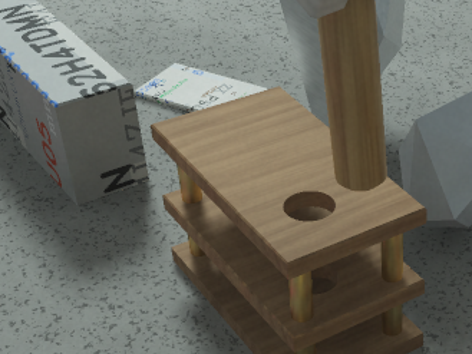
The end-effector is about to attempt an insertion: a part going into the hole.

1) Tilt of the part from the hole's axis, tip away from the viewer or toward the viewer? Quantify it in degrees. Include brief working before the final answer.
If it were straight, the part would be seen about 56° from end-on
It's seen about 53° from end-on
Its upper end leans 56 - 53 = 3° toward the viewer, so its tip points away from the viewer
=> Away, 3°

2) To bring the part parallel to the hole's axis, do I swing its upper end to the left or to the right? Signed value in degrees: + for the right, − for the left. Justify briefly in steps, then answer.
Tip at [361, 180]
30 mm back along its center line: [350, 54]
If it were straight, that would be at [358, 50]
The difference has a component of 9.0 px to the left
At about 5.32 px/mm, that's 9.0 / 5.32 = 1.7 mm
Its upper end leans asin(1.7 / 30) = 3° that way, so its tip points to the right
=> +3

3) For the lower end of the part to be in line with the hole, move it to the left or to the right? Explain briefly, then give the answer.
Tip at [361, 180], hole at [309, 205]
Gap along the axis ≈ 11.5 mm
Pushed straight in, it lands at [362, 224]
Its miss has a component of 52.5 px to the right
Scale that way ≈ 4.66 px/mm
Offset = 52.5 / 4.66 = 11.3 mm
=> Left

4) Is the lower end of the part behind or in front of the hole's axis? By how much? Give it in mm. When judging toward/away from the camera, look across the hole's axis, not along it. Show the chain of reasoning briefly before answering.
Tip at [361, 180], hole at [309, 205]
Gap along the axis ≈ 11.5 mm
Pushed straight in, it lands at [362, 224]
Its miss has a component of 20.0 px toward the viewer
Scale that way ≈ 2.73 px/mm
Offset = 20.0 / 2.73 = 7.3 mm
=> In front, 7.3 mm

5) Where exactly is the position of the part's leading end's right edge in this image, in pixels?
[380, 178]

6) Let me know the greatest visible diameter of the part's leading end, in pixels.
37 px

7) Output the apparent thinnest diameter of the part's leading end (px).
22 px

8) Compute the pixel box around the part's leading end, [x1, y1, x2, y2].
[343, 168, 380, 191]

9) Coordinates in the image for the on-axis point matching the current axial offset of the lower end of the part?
[306, 162]

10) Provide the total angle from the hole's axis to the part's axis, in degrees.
4°
